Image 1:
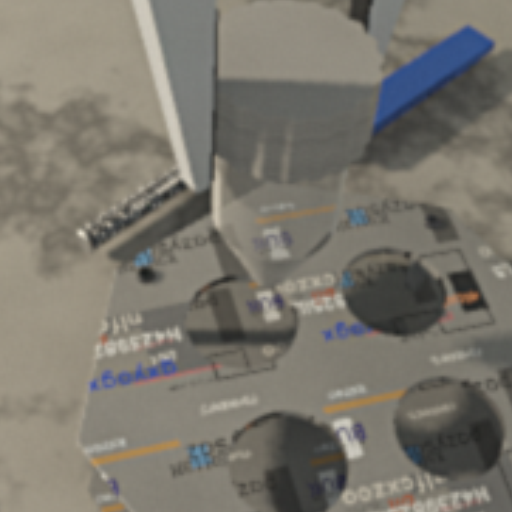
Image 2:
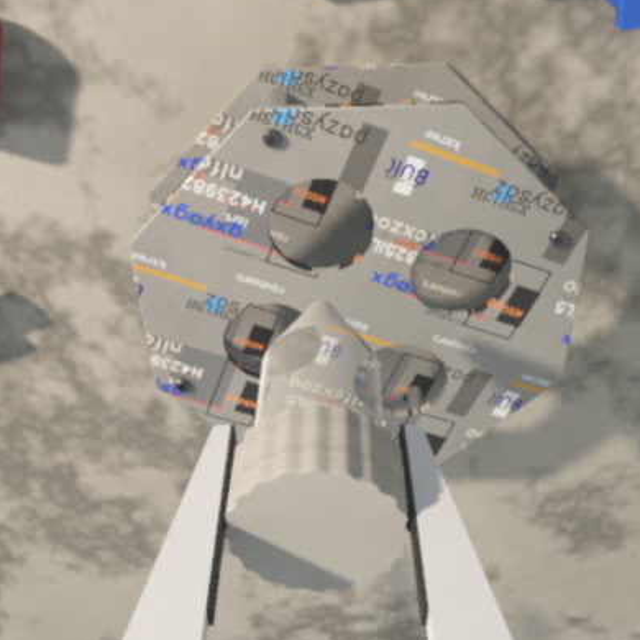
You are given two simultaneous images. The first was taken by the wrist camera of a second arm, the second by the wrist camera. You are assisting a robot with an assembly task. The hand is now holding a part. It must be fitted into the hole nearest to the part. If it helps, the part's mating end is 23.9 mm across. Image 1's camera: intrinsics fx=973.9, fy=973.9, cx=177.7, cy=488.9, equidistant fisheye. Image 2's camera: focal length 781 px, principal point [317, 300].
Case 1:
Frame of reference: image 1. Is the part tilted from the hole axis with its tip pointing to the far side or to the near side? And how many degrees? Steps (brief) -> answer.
If it were straight, the part would be seen about 37° from end-on
It's seen about 36° from end-on
Its tail end leans 37 - 36 = 1° to the near side, so its tip points to the far side
Final answer: 1° to the far side

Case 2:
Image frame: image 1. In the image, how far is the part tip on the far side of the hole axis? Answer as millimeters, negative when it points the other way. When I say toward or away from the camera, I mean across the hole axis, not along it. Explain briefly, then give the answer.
Image 1: tip at [268, 276], hole at [241, 320]
Image 2: tip at [322, 311], hole at [321, 227]
Let g be the gap along the axis, d the offset away from image 1's camera, and s the offset to the right in image 1
s ≈ 5.0 mm
In image 1 it looks 9.7 mm out along the axis: 0.56 g + 0.83 d - 0.02 s = 9.7
In image 2 it looks 18.8 mm out along the axis: 0.48 g - 0.66 d + 0.57 s = 18.8
Solving: g = 25.7 mm, d = -5.5 mm
Final answer: -5.5
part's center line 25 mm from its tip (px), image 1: [276, 200]
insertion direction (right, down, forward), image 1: [0.01, 0.40, 0.91]
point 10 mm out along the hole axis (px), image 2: [321, 248]
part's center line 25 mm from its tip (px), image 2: [320, 384]
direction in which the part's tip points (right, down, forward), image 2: [0.02, -0.57, 0.82]
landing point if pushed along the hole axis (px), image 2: [322, 253]
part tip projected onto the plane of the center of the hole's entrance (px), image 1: [261, 341]
